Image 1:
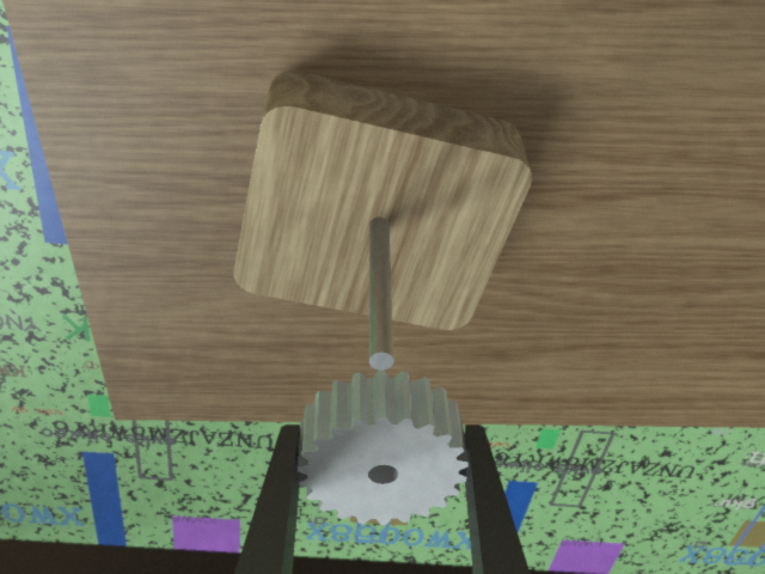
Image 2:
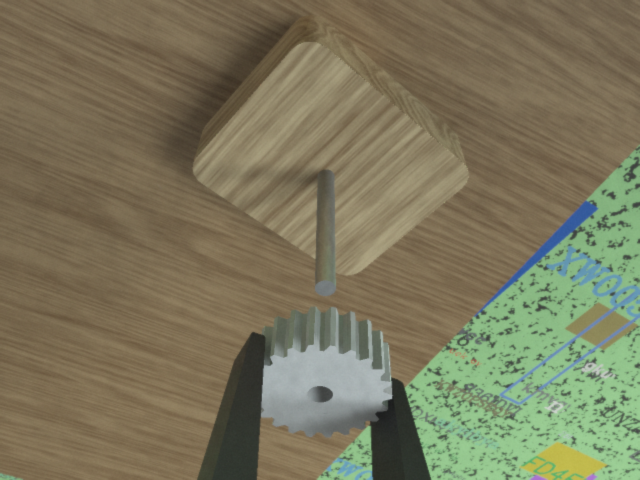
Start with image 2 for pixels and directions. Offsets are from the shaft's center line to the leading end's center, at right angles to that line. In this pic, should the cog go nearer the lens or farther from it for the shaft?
Nearer
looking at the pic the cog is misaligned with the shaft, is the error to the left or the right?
to the left
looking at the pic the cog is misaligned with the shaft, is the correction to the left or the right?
to the right
